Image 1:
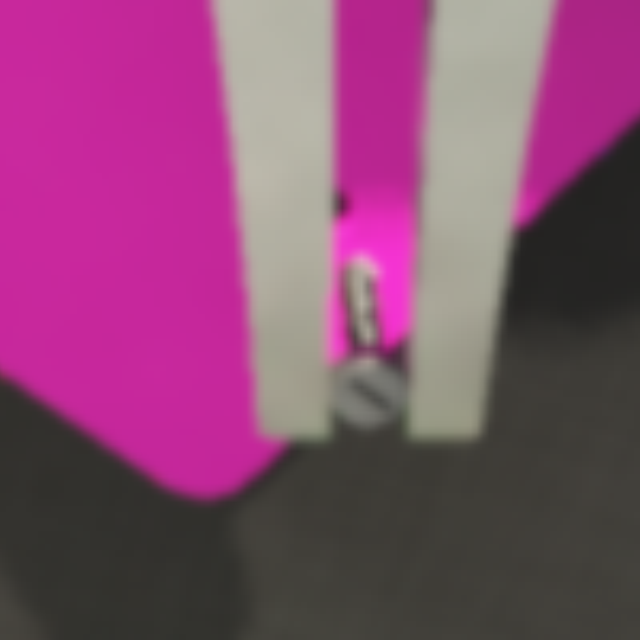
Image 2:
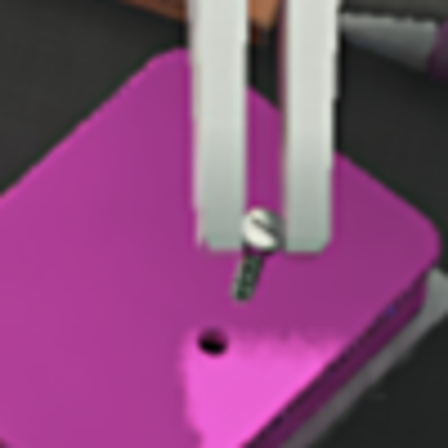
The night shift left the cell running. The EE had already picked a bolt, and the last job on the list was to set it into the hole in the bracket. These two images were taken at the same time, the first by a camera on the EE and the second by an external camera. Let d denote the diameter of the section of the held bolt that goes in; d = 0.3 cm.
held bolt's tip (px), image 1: (356, 273)
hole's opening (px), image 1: (328, 211)
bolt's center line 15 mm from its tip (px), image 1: (368, 380)
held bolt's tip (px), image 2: (241, 294)
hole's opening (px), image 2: (213, 342)
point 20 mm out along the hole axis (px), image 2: (232, 258)
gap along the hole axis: 11.5 mm
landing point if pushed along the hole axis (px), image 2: (230, 342)
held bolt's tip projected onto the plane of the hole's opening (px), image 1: (354, 210)
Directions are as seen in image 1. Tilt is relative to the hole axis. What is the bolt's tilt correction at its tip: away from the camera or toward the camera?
The tip needs 3° away from the camera.
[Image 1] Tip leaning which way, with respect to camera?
Toward the camera.
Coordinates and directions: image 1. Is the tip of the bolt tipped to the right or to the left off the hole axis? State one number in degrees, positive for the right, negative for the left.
-2
